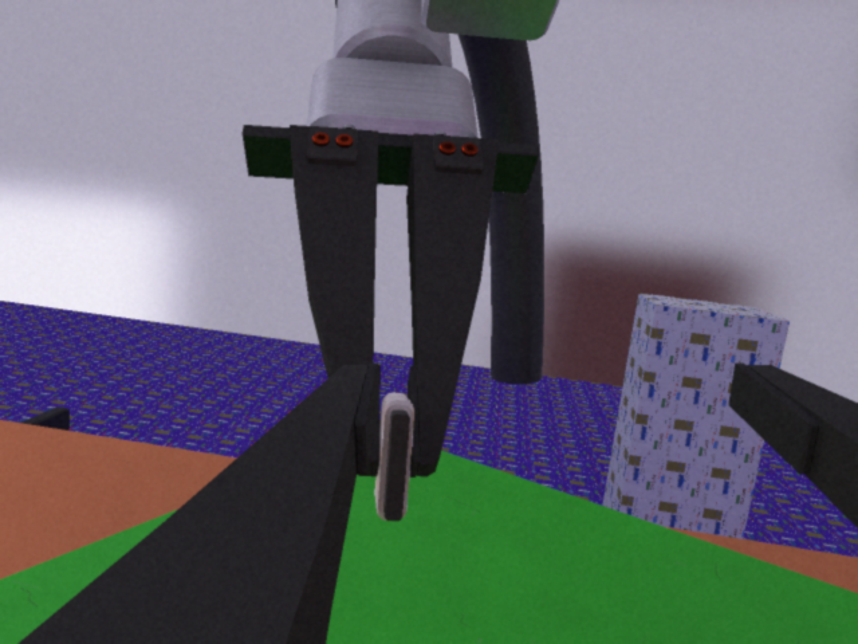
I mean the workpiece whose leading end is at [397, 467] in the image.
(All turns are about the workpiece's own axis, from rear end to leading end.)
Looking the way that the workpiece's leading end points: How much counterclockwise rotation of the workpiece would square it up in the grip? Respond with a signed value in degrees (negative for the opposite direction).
-2
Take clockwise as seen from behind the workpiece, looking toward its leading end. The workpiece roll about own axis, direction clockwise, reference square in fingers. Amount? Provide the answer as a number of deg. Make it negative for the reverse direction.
-2
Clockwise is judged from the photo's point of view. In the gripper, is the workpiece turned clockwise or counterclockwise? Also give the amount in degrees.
Clockwise, 2°
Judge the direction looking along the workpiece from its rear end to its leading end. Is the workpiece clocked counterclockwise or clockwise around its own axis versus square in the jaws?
Counterclockwise
